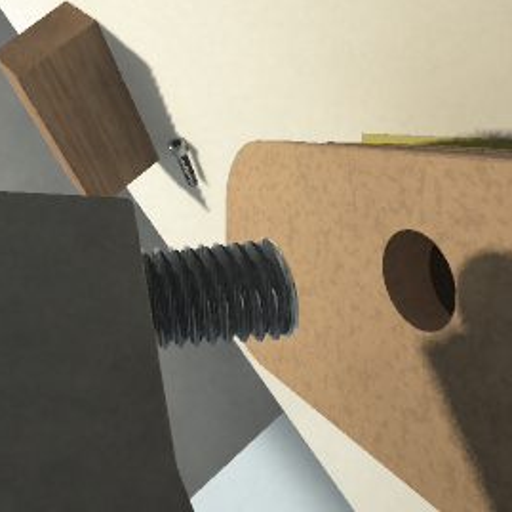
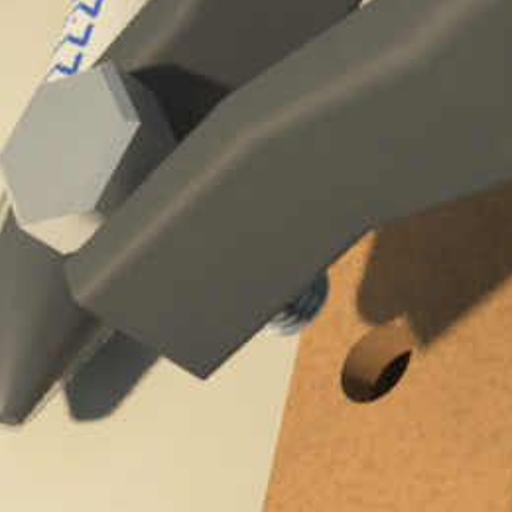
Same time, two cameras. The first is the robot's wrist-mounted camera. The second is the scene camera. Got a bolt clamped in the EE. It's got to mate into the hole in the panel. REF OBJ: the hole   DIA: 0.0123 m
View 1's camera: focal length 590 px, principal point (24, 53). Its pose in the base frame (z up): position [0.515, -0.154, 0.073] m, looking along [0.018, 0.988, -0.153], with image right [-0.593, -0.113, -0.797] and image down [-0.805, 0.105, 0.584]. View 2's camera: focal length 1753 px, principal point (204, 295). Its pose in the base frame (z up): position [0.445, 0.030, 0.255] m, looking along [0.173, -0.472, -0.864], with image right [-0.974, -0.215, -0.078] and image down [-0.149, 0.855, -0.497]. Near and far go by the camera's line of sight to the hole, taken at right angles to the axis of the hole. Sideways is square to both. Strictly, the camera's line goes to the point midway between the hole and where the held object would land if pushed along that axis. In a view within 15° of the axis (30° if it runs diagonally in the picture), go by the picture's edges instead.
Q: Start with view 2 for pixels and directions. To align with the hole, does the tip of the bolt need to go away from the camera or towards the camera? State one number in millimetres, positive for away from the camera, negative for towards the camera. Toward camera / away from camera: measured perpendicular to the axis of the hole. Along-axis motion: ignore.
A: +0.6
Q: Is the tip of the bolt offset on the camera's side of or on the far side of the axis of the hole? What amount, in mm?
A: camera's side, 0.6 mm
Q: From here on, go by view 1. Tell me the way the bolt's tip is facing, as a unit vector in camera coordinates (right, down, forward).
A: [0.99, -0.11, -0.02]
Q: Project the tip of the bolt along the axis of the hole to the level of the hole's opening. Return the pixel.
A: (416, 285)
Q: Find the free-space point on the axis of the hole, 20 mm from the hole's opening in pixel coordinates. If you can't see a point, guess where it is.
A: (269, 279)
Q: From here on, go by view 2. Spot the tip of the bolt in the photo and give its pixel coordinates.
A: (294, 297)
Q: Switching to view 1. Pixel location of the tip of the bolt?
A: (279, 286)
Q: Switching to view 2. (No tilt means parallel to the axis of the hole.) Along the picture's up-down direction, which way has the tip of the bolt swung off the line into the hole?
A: Upward
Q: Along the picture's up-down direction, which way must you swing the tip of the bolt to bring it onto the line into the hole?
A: Downward
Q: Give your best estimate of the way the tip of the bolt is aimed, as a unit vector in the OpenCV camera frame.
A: [0.59, 0.37, 0.72]
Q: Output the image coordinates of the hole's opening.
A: (375, 363)
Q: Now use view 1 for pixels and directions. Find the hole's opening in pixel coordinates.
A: (416, 279)
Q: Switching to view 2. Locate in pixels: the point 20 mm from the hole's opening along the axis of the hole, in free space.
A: (283, 293)
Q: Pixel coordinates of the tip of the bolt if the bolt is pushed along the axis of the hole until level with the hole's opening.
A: (379, 362)
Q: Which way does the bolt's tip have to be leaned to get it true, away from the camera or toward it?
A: Toward
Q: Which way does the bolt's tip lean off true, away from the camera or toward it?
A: Away
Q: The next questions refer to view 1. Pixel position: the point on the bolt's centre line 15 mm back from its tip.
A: (159, 297)
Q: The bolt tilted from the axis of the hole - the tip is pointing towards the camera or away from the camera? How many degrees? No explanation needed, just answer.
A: towards, 10 degrees
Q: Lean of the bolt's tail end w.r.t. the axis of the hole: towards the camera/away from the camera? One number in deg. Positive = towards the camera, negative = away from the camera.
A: -10
